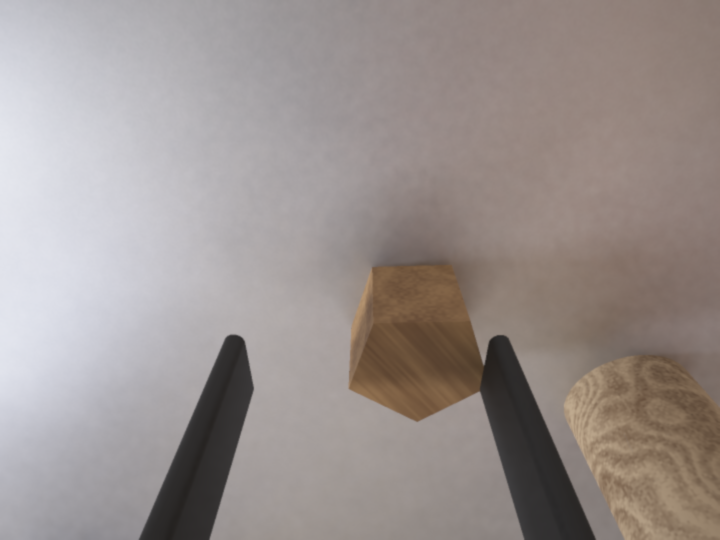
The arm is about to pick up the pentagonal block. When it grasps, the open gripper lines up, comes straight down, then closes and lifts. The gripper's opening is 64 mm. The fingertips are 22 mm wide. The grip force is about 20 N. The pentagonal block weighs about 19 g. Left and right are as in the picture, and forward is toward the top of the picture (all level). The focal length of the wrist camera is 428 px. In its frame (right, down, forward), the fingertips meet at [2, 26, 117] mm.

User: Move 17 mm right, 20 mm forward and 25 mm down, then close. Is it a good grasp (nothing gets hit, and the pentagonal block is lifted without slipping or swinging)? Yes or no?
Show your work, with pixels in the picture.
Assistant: Open fingertips: [315, 257] and [530, 257]
Their height above the table: 5 mm
Way in: clear.
The fingers overlap it by 24 mm from their tips.
Width at the pads: 26 mm
Once gripped, the pads press on it about 20° from head-on.
Weight: about 19 g
Center of mass: [414, 337], 16 mm horizontally from the middle of where it's gripped
The pads can hold that.
Answer: Yes

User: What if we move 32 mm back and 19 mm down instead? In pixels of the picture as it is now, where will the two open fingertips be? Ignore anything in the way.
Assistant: [274, 393] and [456, 394]

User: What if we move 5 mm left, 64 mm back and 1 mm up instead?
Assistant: [260, 500] and [443, 502]

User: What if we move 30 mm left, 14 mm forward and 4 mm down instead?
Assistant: [133, 314] and [373, 315]

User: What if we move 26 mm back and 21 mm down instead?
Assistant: [273, 378] and [458, 378]

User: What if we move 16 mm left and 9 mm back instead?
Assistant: [199, 388] and [423, 389]

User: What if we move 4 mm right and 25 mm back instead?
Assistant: [272, 426] and [483, 427]
